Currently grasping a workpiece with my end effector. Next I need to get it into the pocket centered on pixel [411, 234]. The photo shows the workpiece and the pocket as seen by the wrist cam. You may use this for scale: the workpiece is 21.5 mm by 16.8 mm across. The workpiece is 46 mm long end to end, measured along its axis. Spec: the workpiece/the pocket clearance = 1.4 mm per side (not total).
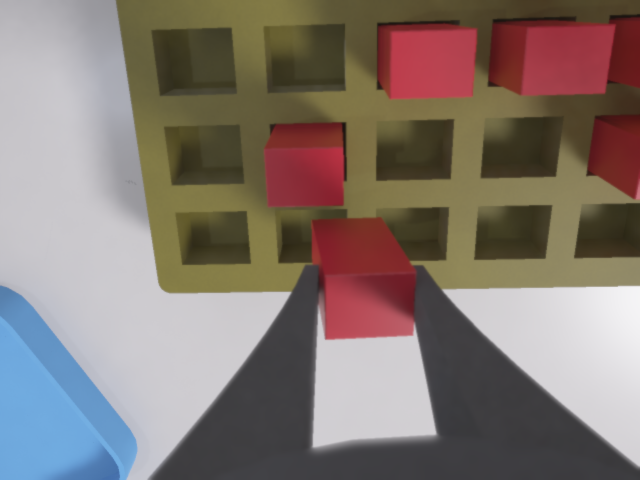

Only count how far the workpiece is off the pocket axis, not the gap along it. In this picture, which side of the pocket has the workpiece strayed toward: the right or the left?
It has strayed toward the left.

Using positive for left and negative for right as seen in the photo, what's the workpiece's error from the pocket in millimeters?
+21.3 mm

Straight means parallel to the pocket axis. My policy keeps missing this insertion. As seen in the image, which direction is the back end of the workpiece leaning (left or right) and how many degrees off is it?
Right, 7 degrees

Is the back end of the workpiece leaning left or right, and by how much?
Right, 7°

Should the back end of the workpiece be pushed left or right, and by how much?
Left, 7°

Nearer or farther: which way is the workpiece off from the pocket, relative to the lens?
Nearer

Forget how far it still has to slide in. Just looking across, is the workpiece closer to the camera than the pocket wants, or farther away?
closer

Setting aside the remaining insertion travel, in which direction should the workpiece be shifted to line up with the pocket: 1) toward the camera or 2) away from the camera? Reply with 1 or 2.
2

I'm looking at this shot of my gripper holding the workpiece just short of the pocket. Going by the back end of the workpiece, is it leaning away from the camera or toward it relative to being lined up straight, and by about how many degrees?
Toward the camera, 2°

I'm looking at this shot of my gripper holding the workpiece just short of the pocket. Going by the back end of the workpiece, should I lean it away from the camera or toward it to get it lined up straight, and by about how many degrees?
Away from the camera, 2°

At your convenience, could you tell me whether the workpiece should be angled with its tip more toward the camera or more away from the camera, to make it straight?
Toward
